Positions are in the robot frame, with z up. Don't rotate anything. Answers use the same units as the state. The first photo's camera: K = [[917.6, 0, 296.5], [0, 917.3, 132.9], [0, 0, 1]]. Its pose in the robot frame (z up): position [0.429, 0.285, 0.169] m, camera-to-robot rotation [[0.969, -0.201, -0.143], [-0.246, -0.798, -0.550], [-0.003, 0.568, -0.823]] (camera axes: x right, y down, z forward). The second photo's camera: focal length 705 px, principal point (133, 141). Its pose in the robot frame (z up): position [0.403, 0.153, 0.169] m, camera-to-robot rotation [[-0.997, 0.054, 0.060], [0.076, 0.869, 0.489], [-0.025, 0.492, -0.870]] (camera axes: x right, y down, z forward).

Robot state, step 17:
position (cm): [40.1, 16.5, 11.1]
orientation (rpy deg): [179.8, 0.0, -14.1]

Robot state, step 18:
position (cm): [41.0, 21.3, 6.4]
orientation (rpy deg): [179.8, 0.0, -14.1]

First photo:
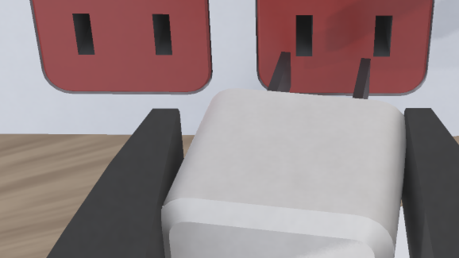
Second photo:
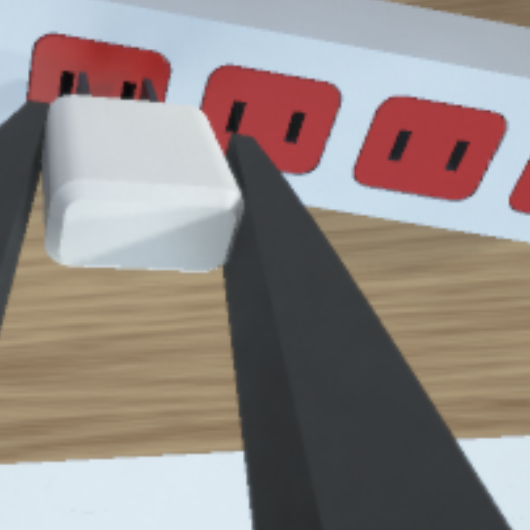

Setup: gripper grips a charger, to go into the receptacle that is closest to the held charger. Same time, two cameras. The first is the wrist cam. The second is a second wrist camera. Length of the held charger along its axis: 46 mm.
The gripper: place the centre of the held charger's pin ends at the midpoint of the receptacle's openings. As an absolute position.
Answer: [41.4, 21.6, 5.9]
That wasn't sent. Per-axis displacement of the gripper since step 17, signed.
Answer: [0.9, 4.8, -4.7]
